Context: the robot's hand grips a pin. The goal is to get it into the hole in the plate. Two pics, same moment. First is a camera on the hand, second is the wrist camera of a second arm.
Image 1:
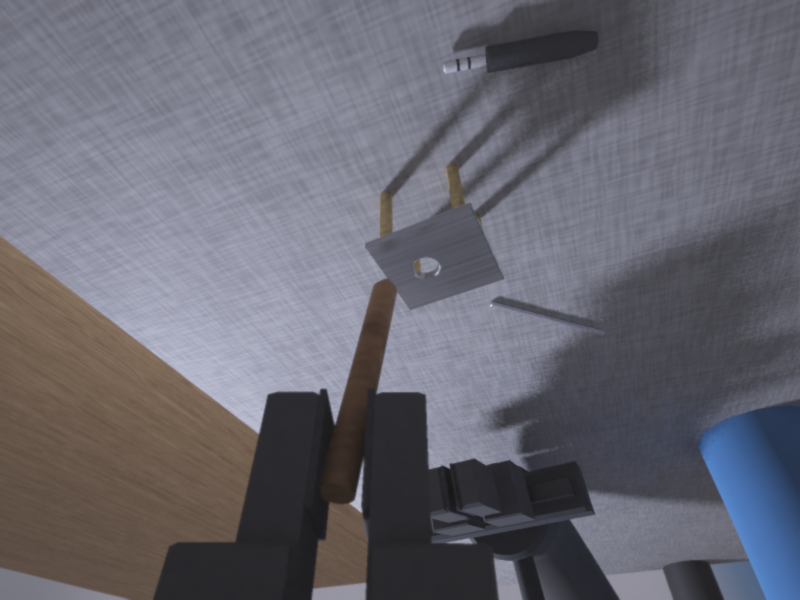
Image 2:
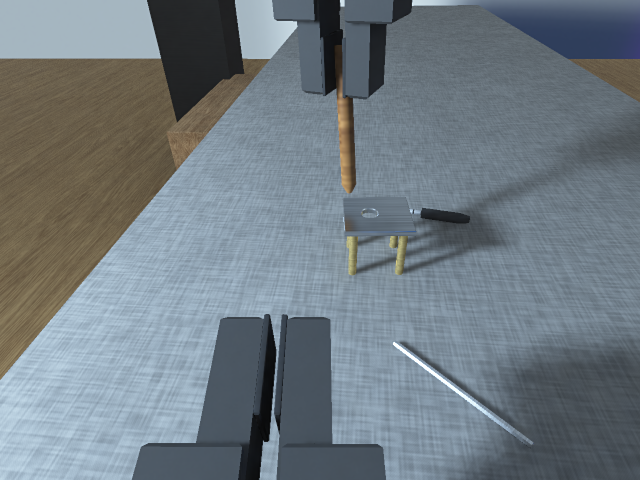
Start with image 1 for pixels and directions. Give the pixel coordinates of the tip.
(386, 281)
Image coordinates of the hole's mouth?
(425, 268)
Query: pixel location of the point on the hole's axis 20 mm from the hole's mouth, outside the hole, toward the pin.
(429, 308)
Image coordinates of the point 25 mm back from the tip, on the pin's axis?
(375, 329)
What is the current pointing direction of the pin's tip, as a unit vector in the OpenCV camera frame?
[0.12, -0.62, 0.77]
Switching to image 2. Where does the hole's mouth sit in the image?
(369, 213)
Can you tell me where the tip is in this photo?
(349, 192)
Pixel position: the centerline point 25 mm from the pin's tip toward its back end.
(347, 150)
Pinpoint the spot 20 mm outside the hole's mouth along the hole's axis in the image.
(371, 183)
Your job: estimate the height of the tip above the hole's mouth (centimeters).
0.92
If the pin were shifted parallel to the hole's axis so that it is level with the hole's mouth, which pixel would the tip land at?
(349, 205)
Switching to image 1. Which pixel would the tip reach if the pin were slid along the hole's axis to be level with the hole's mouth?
(386, 263)
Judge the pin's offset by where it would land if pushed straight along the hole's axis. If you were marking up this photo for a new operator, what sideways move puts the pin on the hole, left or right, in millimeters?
Right, 14.2 mm
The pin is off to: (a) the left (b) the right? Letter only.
a
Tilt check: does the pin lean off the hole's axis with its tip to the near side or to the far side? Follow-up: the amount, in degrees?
8.8 degrees to the far side
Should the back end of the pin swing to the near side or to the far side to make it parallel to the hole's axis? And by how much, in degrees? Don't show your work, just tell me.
8.8 degrees to the far side
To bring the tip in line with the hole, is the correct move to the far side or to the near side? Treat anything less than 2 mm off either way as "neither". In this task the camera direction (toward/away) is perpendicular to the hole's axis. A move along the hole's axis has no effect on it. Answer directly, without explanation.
far side
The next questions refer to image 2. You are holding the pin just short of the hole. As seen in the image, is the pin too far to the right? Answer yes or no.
No
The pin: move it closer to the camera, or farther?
Closer
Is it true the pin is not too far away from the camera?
No
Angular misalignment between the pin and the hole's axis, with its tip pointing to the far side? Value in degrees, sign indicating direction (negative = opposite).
-10.7
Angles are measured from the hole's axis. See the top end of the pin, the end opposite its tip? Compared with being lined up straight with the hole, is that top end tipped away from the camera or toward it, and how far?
Away from the camera, 10.7 degrees.
